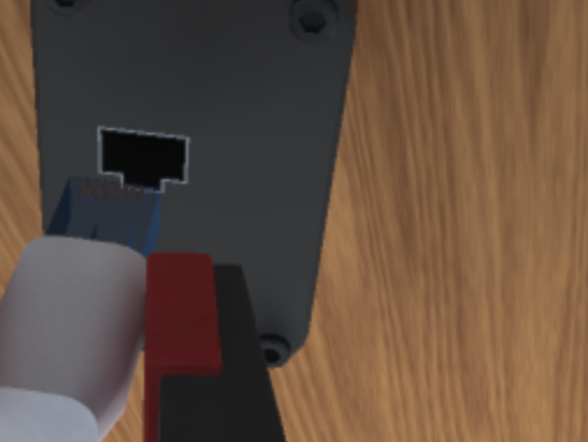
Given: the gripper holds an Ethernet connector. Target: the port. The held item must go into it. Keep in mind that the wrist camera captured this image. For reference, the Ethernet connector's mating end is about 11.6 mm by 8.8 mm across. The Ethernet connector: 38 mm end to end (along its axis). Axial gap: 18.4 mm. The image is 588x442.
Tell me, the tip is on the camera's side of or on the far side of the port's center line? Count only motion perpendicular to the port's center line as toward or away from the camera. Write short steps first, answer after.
Tip at [115, 202], port at [142, 155]
Gap along the axis ≈ 18.4 mm
Pushed straight in, it lands at [142, 123]
Its miss has a component of 29.8 px towards the camera
Scale that way ≈ 5.95 px/mm
Offset = 29.8 / 5.95 = 5.0 mm
So: Camera's side
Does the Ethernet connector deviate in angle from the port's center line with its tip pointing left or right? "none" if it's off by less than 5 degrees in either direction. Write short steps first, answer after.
Tip at [115, 202]
30 mm back along its center line: [57, 366]
If it were straight, that would be at [60, 366]
The difference has a component of 2.7 px left
At about 9.35 px/mm, that's 2.7 / 9.35 = 0.3 mm
Its rear end leans asin(0.3 / 30) = 1° that way, so its tip points right
So: none
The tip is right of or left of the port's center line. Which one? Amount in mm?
1.5 mm left
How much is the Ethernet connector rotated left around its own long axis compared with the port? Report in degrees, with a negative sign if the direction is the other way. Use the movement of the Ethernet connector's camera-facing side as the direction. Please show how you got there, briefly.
Across its tip, its midline runs from [71, 196] to [160, 208]
Matched to the port, that would run from [71, 196] to [160, 208]
So it's rolled about 0°
So: 0
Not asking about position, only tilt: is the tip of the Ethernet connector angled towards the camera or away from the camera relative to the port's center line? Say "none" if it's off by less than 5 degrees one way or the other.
none
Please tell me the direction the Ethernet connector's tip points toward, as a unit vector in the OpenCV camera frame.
[0.18, -0.67, 0.72]
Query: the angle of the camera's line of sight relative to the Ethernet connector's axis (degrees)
39
